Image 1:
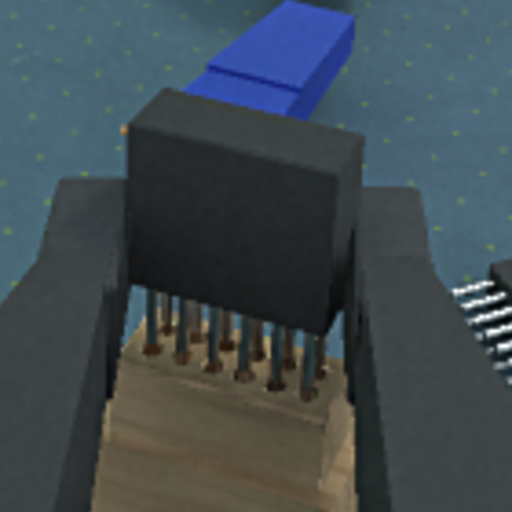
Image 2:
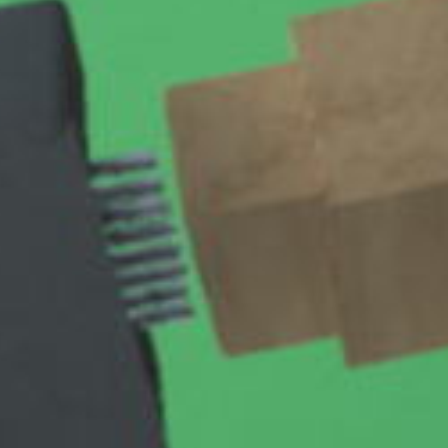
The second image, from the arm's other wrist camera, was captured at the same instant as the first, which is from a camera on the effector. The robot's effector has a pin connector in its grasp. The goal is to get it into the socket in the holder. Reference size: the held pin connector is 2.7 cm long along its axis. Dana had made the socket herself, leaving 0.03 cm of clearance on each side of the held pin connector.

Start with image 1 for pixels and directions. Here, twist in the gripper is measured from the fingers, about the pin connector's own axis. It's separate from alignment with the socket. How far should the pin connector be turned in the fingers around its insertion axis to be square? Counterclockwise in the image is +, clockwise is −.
21°
